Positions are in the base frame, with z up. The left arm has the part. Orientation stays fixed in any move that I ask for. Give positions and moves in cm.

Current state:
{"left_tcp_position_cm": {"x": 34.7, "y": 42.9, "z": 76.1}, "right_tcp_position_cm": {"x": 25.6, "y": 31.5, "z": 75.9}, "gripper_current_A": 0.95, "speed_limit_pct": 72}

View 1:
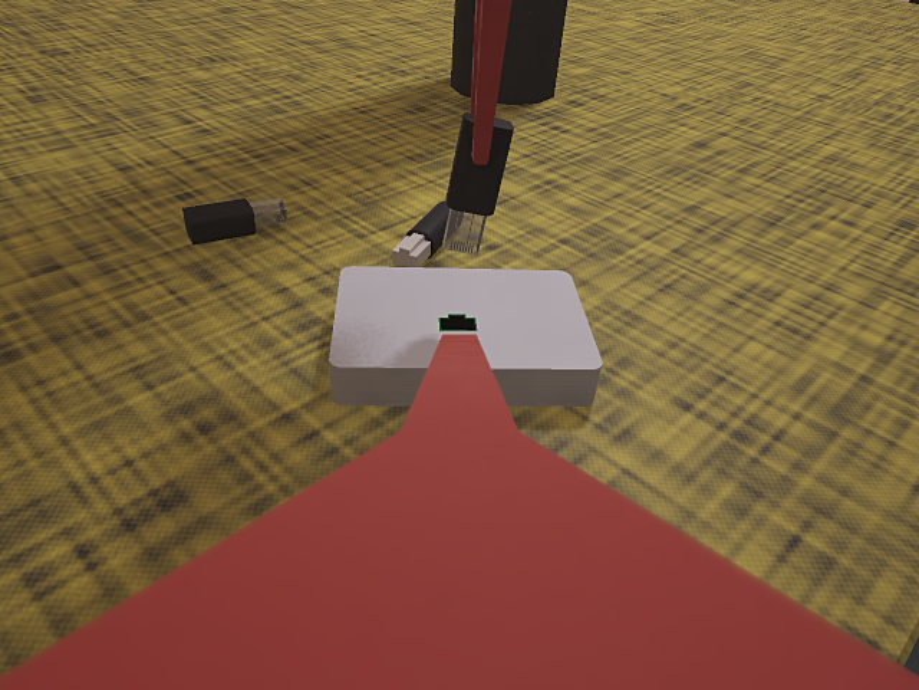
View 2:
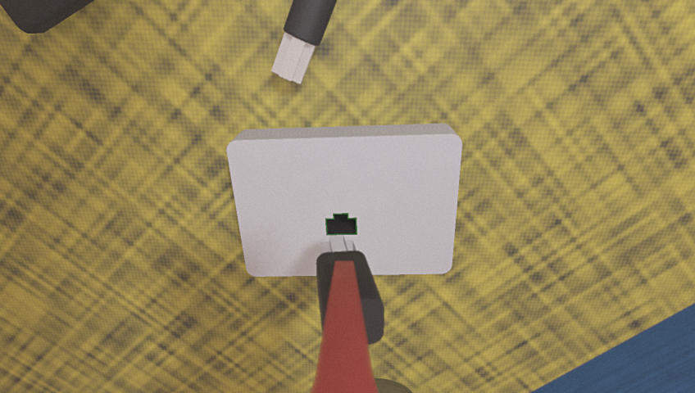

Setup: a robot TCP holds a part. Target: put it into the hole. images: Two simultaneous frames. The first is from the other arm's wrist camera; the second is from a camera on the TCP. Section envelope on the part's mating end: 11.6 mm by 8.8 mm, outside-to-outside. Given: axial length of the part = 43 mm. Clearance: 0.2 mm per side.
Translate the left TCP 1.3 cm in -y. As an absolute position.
{"x": 34.7, "y": 41.6, "z": 76.1}
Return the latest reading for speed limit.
72%
